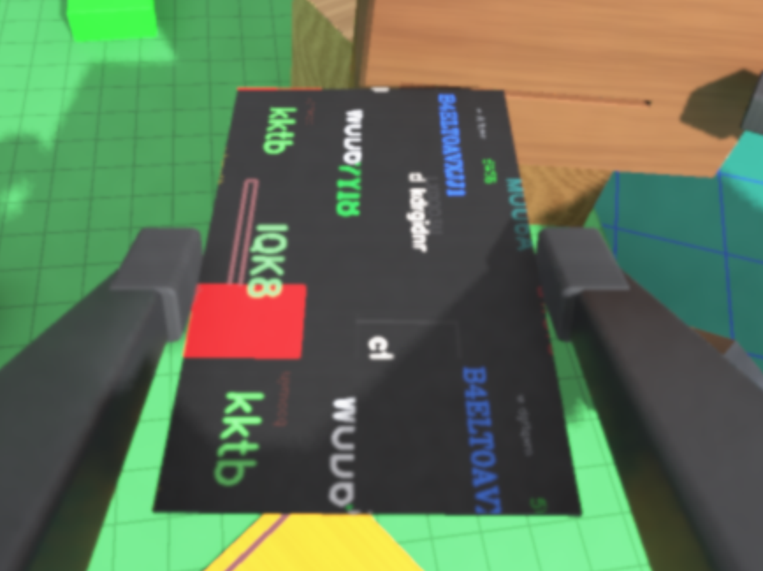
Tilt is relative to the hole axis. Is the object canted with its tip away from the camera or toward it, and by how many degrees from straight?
Tip away from the camera, 5.6°
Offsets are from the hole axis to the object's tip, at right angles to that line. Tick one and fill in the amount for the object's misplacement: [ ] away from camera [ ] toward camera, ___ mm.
Toward camera, 12.2 mm
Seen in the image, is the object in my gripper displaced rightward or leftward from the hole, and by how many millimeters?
Leftward, 32.2 mm
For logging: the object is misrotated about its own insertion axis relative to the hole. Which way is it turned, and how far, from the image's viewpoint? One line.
counterclockwise 5.2 degrees
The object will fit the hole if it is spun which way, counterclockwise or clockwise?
clockwise
